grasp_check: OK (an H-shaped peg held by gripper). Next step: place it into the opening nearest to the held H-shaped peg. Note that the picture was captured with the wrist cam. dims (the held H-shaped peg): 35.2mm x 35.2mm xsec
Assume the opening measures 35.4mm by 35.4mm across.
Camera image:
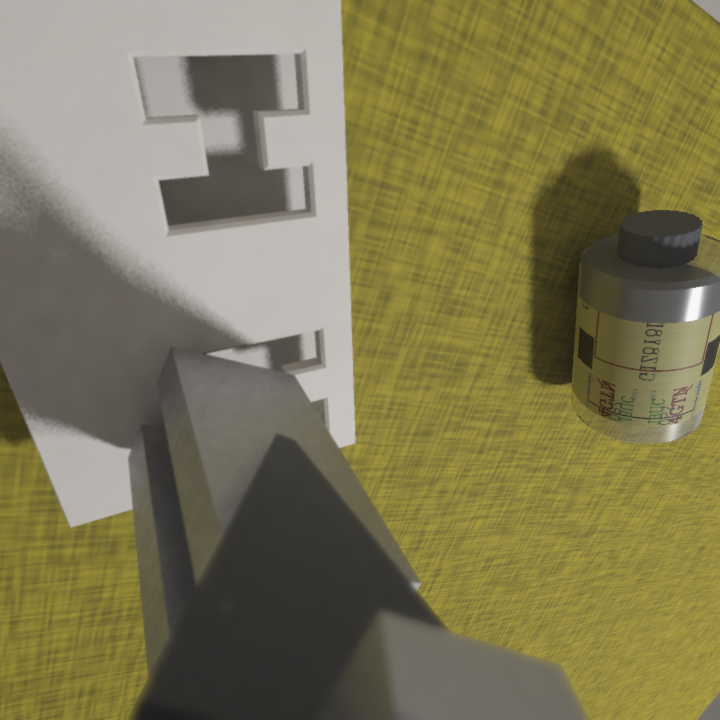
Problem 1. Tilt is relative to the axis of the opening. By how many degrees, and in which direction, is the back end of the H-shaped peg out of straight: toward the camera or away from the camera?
2°, away from the camera
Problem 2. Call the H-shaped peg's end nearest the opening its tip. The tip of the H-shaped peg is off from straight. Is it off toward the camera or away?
toward
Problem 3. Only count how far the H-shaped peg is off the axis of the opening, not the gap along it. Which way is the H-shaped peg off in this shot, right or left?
It's off to the left.
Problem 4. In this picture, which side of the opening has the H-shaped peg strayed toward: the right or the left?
It has strayed toward the left.
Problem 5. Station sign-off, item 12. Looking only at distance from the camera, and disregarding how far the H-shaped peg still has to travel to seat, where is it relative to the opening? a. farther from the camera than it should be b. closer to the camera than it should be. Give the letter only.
b
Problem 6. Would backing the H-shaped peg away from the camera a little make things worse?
No
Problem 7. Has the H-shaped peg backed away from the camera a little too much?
No
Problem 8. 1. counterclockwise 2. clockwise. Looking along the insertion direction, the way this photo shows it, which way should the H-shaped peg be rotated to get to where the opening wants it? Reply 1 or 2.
1
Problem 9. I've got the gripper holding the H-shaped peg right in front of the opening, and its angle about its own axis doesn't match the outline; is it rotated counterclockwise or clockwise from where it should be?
It's rotated 29° clockwise from where it should be.
